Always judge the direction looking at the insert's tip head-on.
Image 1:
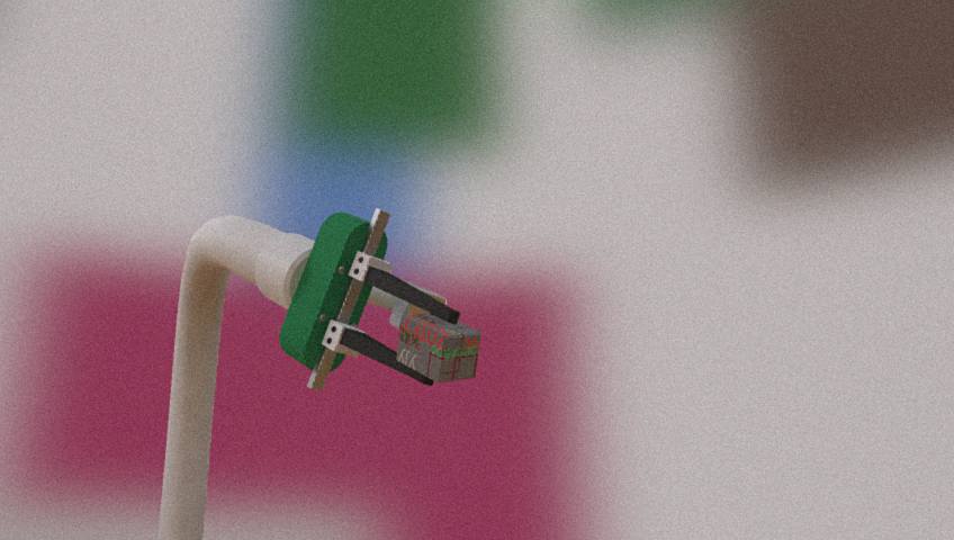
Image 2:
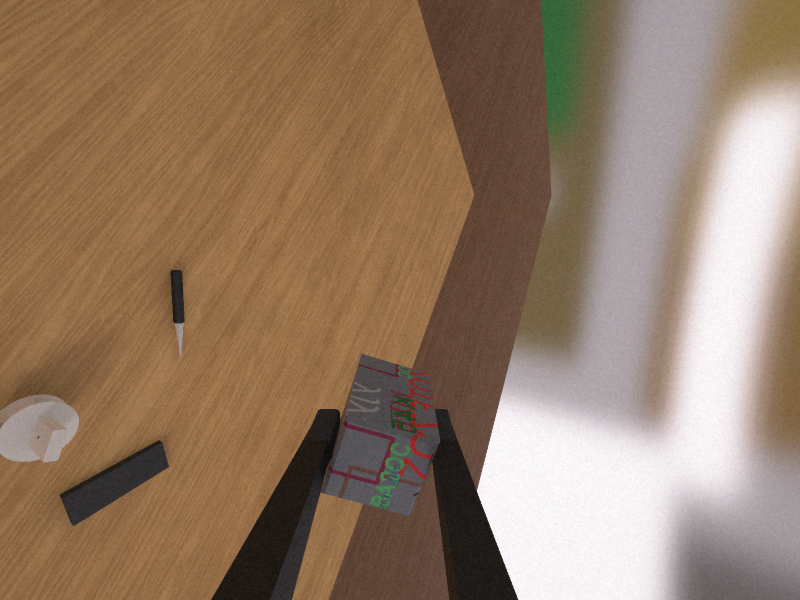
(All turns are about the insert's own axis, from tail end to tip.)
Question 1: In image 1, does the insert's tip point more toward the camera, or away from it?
toward
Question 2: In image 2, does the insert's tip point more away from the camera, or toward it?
away
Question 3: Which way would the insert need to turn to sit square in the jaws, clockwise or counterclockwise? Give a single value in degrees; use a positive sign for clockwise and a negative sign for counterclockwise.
18
